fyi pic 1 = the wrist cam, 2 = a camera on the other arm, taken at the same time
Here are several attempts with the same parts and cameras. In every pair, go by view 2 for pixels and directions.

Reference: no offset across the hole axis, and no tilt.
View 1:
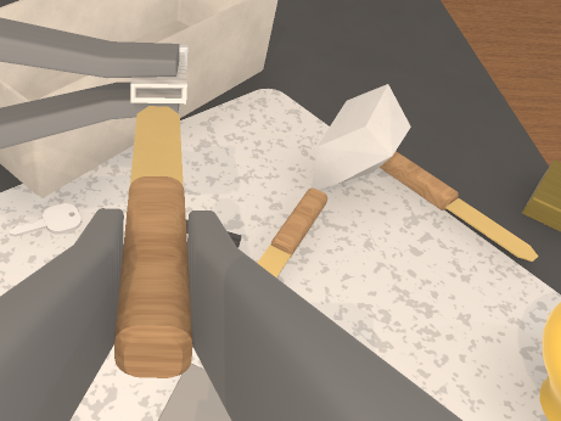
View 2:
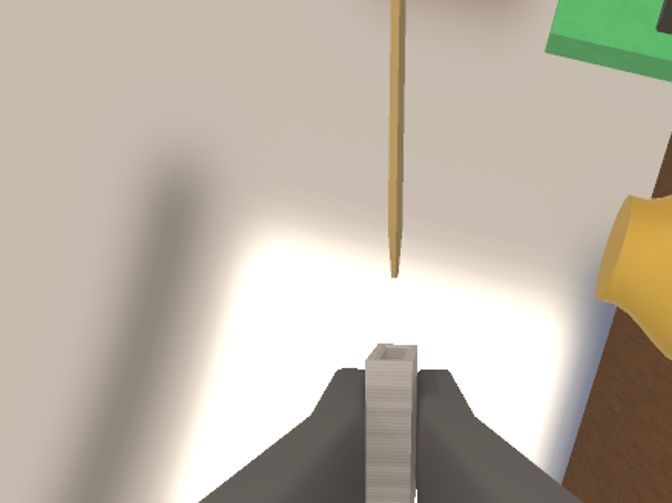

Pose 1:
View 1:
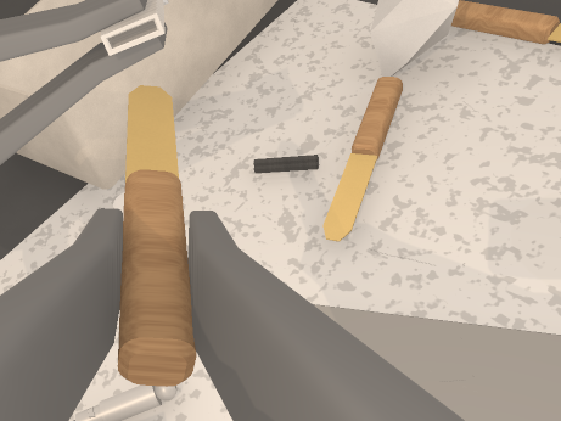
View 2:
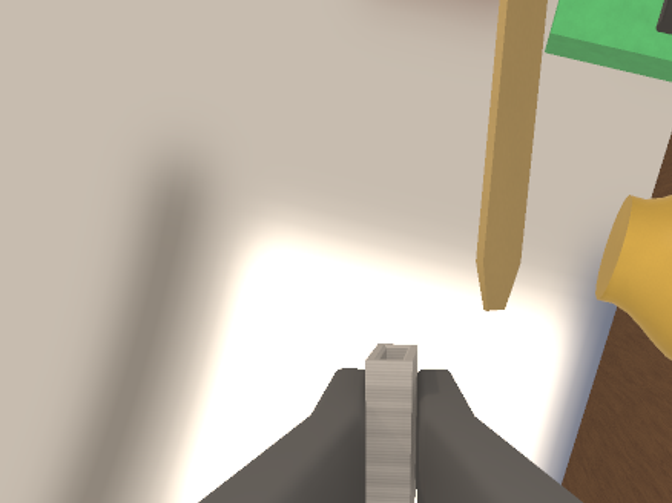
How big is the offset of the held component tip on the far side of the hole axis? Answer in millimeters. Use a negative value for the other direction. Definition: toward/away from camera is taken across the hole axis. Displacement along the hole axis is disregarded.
-1
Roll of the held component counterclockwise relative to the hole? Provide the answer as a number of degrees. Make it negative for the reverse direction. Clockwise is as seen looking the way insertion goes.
-28
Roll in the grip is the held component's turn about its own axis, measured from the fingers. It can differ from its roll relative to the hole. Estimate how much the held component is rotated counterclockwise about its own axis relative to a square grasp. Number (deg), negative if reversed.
-5

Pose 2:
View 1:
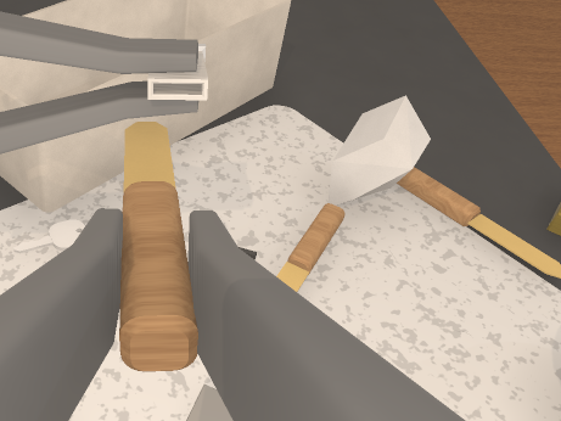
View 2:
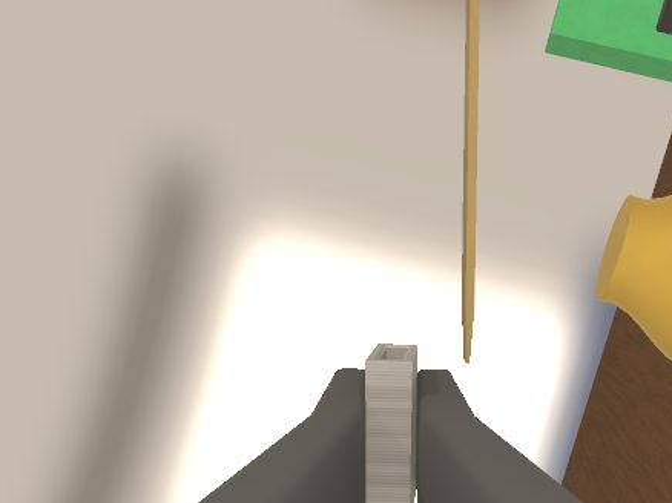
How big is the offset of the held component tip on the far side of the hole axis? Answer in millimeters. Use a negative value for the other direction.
-12
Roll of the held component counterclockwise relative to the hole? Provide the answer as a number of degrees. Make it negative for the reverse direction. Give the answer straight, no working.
2
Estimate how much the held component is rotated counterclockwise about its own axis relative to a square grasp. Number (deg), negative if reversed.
2
